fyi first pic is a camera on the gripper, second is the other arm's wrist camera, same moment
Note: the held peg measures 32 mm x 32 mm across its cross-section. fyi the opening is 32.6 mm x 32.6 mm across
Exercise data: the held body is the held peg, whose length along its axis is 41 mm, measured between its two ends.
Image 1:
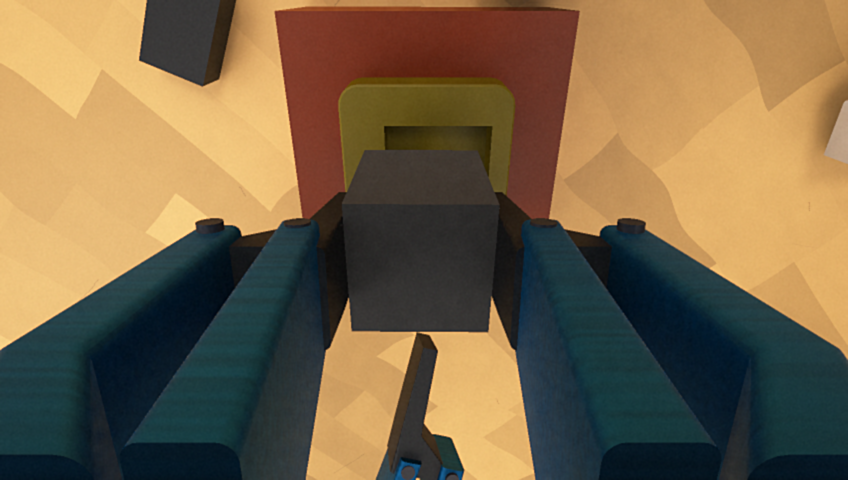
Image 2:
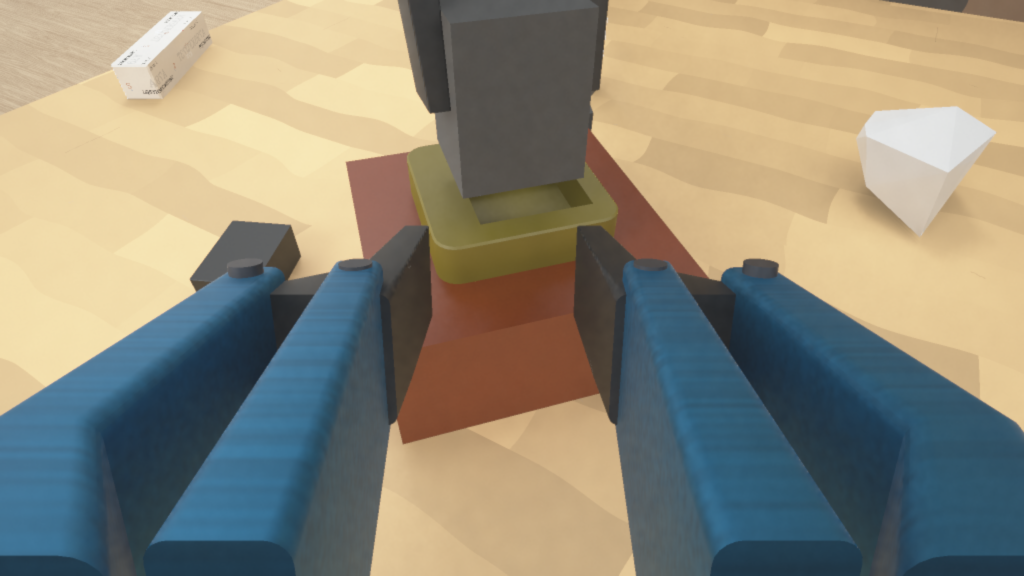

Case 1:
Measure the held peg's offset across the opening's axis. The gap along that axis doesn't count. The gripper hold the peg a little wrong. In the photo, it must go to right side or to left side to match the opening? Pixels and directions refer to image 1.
Right side
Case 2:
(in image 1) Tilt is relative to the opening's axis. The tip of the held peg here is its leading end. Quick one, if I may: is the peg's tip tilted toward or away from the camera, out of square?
Away
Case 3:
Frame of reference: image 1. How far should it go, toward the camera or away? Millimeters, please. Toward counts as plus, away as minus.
+3.5 mm
